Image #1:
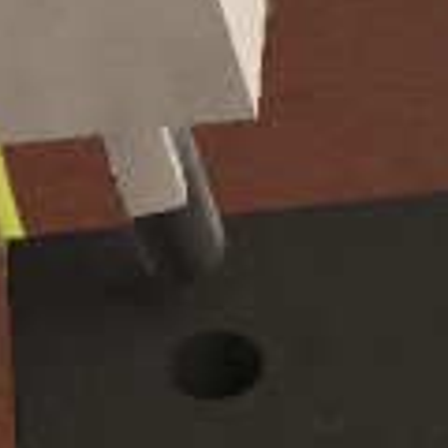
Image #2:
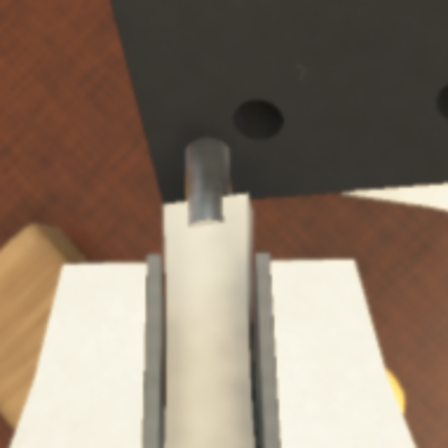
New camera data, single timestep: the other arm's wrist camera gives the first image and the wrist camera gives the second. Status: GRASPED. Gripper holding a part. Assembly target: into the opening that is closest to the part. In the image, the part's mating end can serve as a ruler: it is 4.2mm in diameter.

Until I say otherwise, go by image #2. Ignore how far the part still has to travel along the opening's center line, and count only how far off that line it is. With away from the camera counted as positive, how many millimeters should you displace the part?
-2.1 mm

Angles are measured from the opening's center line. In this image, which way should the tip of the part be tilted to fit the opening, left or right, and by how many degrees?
Right, 6.8 degrees

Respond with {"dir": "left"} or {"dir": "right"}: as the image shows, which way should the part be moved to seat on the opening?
{"dir": "right"}

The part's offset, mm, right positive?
-4.4 mm

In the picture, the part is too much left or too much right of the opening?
Too much left

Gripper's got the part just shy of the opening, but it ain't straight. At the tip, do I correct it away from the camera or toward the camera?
Away

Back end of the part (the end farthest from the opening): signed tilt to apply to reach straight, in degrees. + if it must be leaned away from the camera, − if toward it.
-8.1°

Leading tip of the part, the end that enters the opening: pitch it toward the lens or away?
Away
